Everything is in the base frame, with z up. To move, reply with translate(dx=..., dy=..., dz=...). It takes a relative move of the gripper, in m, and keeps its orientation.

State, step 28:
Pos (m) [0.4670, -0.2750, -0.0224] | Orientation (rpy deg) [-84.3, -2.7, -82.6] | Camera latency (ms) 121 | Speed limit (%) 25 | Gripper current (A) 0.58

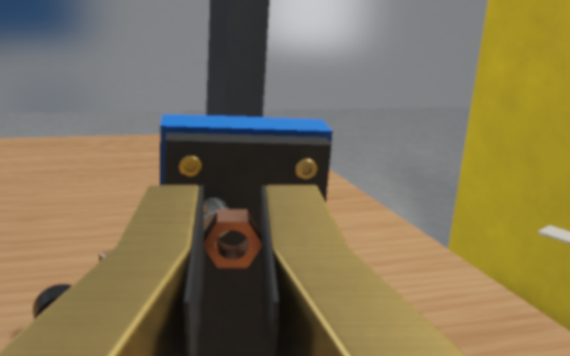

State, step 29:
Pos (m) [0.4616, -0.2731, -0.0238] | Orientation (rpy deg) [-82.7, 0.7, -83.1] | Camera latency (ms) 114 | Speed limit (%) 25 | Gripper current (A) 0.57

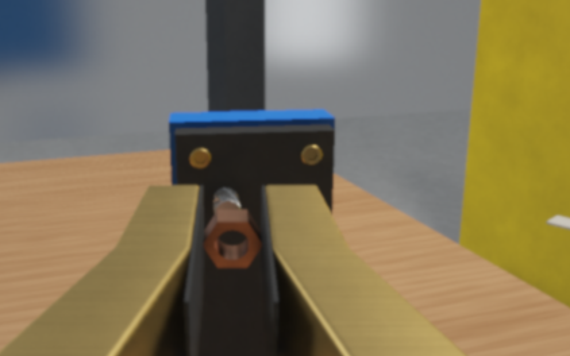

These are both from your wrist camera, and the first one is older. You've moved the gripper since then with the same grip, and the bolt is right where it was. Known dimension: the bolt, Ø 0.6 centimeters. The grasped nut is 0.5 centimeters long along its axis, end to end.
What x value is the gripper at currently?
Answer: 0.4616

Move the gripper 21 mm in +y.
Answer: translate(dx=0.0000, dy=0.0210, dz=0.0000)

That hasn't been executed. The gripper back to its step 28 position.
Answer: translate(dx=0.0054, dy=-0.0019, dz=0.0014)
